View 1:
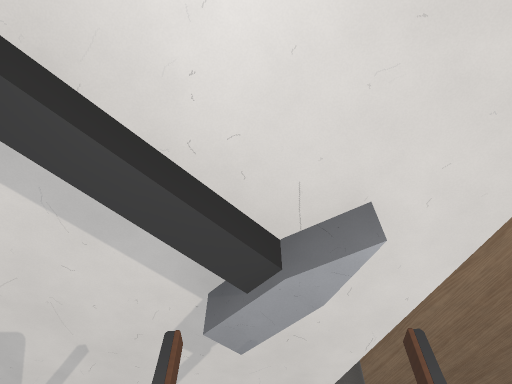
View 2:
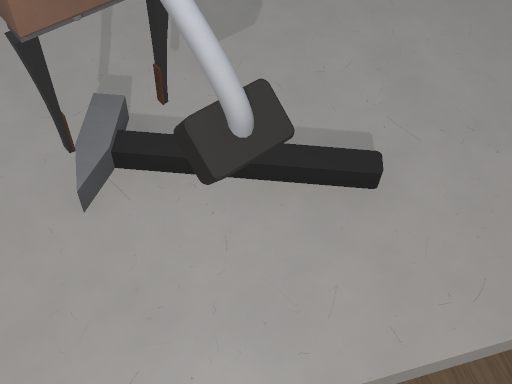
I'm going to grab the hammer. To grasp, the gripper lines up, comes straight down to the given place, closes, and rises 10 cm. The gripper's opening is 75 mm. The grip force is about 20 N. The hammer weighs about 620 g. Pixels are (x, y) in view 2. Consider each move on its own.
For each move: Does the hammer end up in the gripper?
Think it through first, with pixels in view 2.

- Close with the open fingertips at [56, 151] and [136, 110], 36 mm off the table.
Way in: clear.
Between the pads: nothing. They close 8 mm short of it.
Answer: No.

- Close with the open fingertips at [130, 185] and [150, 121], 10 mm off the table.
Way in: clear.
The fingers overlap it by 11 mm from their tips.
Width at the pads: 25 mm
Once gripped, the pads press on it head-on.
Weight: about 620 g
Center of mass: [117, 143], 20 mm horizontally from the middle of where it's gripped
The pads can hold that.
Answer: Yes.
